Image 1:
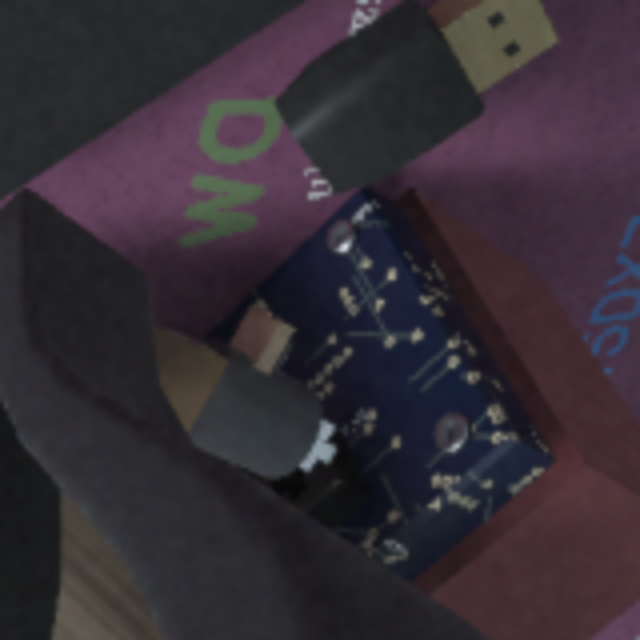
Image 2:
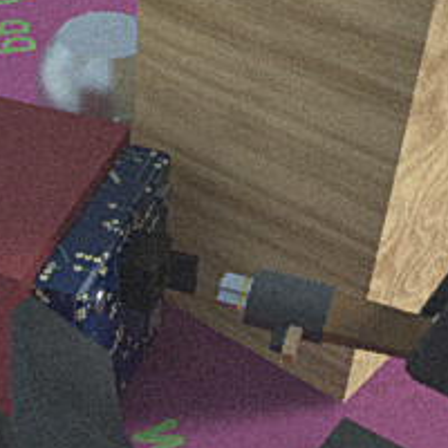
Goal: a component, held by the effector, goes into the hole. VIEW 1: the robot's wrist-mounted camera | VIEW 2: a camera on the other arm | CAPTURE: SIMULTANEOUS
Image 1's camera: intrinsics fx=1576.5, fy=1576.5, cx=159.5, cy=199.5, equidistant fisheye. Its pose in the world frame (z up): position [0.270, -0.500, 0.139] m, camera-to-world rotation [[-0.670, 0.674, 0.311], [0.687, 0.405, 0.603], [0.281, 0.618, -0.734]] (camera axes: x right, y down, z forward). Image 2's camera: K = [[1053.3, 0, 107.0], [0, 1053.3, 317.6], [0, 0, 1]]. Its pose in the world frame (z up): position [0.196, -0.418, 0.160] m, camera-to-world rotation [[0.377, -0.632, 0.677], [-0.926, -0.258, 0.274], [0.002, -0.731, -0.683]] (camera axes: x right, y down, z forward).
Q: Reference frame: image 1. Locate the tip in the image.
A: [317, 445]
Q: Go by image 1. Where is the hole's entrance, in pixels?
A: [290, 474]
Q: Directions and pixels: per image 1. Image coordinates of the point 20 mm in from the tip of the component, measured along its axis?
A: [177, 378]
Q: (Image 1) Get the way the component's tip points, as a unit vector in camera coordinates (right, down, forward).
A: [0.69, 0.40, 0.60]
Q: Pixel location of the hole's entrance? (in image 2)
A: [162, 276]
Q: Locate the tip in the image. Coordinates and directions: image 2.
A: [222, 287]
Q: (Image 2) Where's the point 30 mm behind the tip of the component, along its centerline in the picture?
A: [406, 335]
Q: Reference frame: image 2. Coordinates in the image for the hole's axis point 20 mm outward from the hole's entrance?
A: [268, 304]
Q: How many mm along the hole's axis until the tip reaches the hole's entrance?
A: 14.0 mm
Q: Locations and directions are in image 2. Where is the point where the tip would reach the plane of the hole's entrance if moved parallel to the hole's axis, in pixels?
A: [141, 266]
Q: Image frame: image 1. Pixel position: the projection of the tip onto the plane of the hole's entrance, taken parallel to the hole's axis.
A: [400, 485]
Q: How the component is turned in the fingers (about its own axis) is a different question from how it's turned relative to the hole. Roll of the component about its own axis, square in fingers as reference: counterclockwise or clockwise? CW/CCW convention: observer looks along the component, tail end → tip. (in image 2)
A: Counterclockwise
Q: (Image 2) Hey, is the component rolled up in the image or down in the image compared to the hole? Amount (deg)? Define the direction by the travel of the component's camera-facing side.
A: Can't tell exactly from this view: somewhere between 15 degrees down and 43 degrees down. A closer look or another angle would help.
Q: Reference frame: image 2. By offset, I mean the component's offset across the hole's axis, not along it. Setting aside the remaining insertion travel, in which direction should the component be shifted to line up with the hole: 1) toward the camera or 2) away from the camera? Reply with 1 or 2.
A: 2
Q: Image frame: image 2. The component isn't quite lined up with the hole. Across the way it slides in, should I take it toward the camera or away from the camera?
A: away
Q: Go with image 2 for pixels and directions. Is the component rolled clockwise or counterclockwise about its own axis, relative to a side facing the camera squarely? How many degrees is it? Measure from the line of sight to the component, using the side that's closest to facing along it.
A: Hard to tell from this view: probably between 38 degrees clockwise and 5 degrees clockwise. A closer look or another angle would help.
